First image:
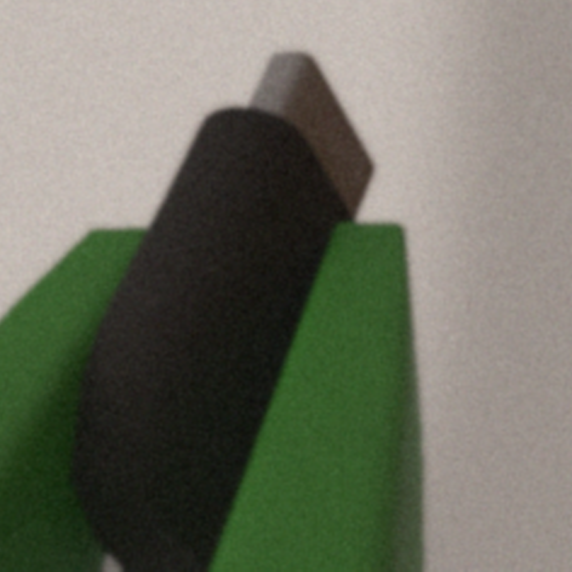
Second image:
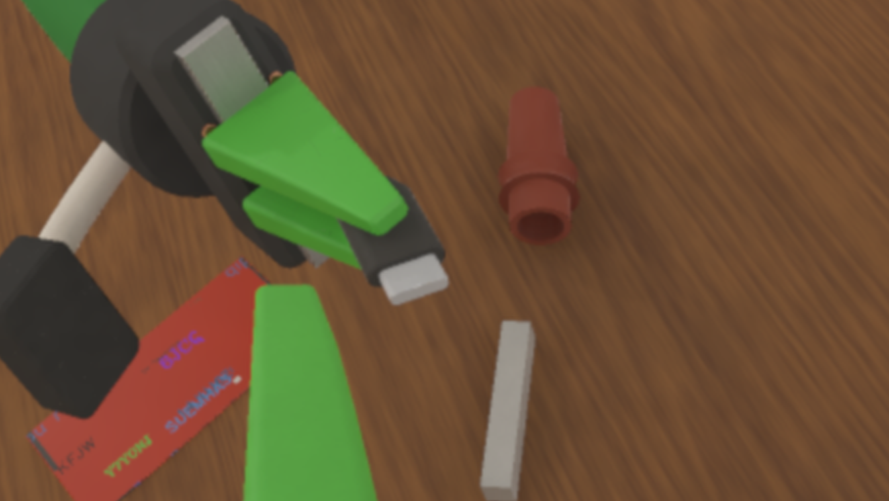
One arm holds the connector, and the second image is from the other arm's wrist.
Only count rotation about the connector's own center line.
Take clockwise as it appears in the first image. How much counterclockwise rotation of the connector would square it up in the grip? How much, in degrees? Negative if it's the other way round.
-16
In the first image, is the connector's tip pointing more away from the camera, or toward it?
away
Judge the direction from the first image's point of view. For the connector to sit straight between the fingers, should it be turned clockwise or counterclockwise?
clockwise
